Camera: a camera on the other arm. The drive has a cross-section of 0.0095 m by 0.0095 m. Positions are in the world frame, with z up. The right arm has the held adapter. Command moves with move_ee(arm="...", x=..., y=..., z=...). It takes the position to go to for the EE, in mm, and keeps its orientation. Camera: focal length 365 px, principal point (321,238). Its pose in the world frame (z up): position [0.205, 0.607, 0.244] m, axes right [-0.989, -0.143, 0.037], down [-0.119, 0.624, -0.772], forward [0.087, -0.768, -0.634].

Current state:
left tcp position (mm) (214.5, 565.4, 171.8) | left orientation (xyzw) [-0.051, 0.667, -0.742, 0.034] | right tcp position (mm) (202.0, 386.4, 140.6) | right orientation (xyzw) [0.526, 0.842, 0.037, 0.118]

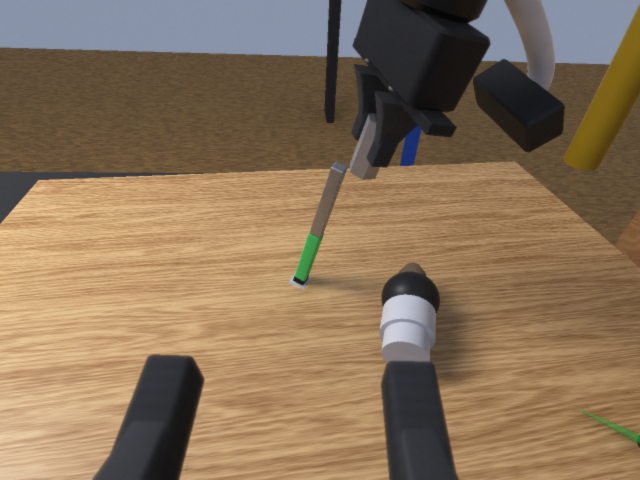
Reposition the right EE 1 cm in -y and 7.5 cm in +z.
move_ee(arm="right", x=202.0, y=376.4, z=215.6)
